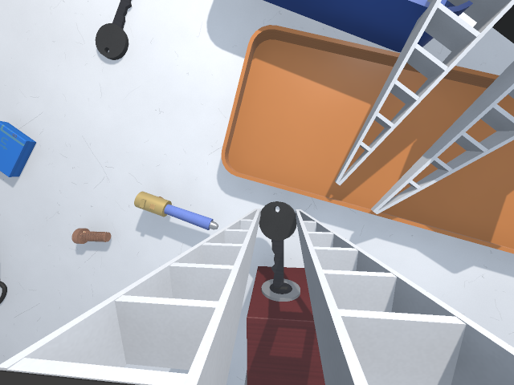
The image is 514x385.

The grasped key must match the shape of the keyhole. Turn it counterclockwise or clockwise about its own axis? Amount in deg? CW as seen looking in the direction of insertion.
Unclear from this view: probably between 2 degrees clockwise and 33 degrees counterclockwise. A closer look or another angle would help.

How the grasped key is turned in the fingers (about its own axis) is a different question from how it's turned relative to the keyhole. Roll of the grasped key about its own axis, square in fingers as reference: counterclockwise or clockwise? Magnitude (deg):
Unclear from this view: somewhere between 43 degrees clockwise and 8 degrees clockwise. I'd look again from closer, or from another side.

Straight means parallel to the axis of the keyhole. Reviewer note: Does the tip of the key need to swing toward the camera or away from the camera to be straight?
The tip needs to swing 9° away from the camera.

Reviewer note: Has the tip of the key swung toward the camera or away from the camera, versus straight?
The tip has swung 9° toward the camera.

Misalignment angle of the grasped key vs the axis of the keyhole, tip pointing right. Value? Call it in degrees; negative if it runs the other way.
0

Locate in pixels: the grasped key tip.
[277, 287]

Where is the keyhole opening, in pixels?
[280, 287]

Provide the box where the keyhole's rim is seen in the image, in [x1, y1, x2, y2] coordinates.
[273, 286, 288, 289]

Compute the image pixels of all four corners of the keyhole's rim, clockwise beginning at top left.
[273, 286], [287, 286], [288, 289], [273, 288]

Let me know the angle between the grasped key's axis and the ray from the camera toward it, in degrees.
70

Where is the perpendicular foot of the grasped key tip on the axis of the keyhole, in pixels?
[280, 287]

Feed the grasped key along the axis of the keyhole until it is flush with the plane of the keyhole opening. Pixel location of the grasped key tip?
[277, 287]

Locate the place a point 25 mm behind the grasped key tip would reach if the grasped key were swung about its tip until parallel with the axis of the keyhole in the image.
[277, 247]
